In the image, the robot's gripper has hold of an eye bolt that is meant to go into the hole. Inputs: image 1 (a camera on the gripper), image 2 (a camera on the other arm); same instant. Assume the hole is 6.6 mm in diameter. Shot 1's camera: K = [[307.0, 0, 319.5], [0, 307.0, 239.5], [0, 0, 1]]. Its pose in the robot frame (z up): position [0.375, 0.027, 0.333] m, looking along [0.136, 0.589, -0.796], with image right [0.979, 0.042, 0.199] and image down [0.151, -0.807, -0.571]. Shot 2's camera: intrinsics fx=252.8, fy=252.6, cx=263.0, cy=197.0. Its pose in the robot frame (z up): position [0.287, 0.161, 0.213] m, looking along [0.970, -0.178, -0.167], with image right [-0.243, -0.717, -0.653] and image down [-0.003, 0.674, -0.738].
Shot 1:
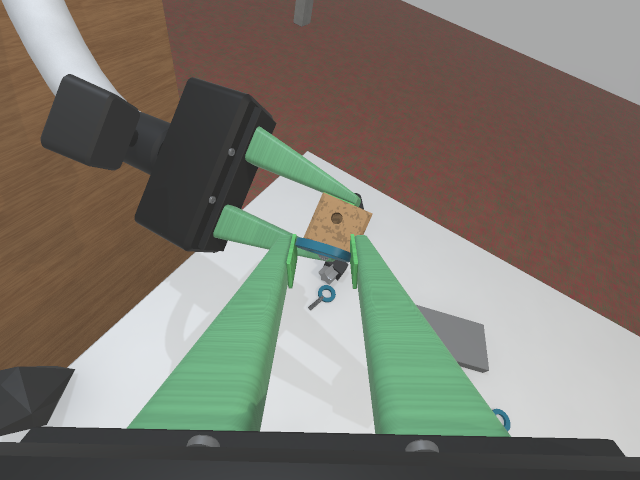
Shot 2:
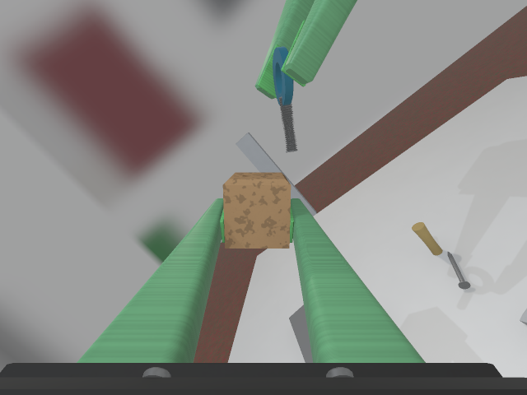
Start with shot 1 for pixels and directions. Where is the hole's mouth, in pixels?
[336, 218]
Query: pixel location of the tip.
[324, 255]
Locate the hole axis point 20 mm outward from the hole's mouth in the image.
[336, 217]
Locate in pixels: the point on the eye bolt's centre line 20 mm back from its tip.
[323, 252]
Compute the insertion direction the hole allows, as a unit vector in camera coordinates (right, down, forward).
[0.07, -0.04, 1.00]
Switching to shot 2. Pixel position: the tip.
[291, 151]
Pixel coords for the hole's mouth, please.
[248, 175]
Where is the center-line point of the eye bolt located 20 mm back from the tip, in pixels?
[286, 107]
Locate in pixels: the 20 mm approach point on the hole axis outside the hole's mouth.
[248, 132]
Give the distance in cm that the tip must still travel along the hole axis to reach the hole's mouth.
1.14 cm
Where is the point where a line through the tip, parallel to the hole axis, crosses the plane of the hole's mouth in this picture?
[291, 175]
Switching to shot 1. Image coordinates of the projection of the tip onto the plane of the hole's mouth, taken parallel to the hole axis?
[325, 253]
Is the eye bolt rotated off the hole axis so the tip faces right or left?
left
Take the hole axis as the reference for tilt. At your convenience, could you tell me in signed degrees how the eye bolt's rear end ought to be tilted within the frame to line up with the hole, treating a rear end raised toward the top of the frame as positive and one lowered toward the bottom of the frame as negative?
-9°
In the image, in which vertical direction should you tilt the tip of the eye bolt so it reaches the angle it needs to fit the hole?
Up
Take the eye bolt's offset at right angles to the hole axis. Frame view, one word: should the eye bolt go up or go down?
up
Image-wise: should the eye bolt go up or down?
Up
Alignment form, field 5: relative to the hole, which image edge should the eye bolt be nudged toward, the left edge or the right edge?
Right edge
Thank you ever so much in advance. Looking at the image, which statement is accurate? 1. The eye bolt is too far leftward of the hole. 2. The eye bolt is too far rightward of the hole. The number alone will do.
1
